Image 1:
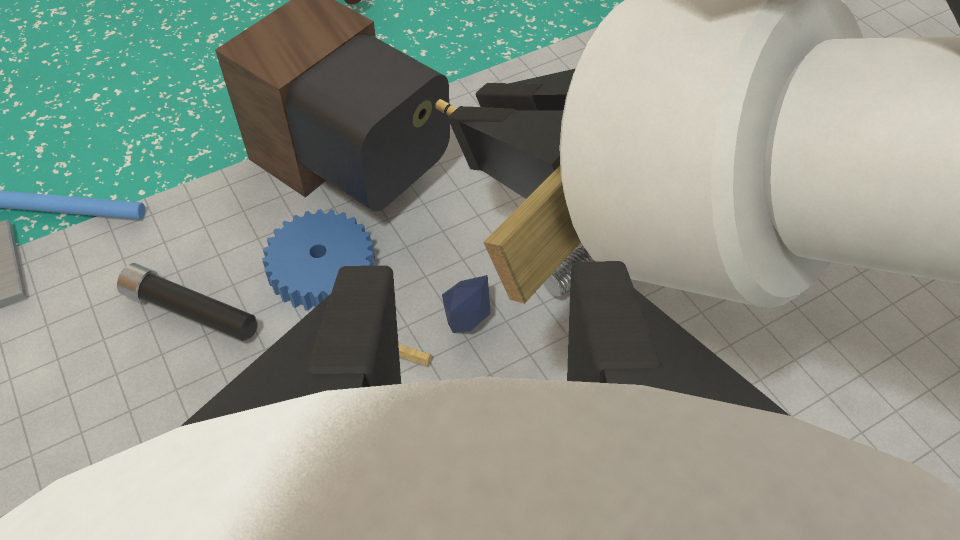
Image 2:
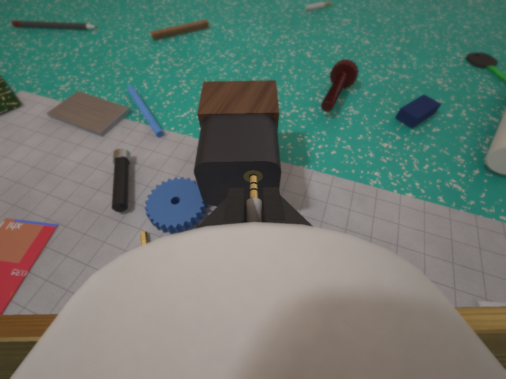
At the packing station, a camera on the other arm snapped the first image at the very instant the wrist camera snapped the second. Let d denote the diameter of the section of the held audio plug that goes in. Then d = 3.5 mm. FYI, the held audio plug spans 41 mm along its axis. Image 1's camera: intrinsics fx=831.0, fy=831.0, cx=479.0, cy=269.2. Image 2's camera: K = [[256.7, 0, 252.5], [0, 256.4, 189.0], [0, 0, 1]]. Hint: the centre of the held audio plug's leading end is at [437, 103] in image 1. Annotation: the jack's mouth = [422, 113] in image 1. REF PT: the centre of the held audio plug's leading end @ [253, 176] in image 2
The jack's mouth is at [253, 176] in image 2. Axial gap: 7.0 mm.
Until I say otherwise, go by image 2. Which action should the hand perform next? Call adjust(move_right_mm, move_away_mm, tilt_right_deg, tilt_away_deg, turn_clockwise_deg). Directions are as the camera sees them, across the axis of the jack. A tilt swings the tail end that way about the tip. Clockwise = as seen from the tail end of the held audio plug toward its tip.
adjust(-0.2, 8.6, 0, 0, 0)

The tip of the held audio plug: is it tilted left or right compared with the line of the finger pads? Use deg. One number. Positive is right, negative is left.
0
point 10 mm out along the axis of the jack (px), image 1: [444, 127]
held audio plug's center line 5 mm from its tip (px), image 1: [449, 110]
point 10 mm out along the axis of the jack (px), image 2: [253, 192]
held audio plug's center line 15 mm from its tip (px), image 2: [254, 204]
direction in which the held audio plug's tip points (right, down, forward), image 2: [-0.01, -0.82, 0.57]
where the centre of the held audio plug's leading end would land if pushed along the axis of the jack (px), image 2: [253, 165]
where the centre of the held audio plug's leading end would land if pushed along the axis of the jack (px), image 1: [421, 94]

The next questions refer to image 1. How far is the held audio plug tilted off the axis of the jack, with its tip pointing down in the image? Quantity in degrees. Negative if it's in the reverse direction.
0
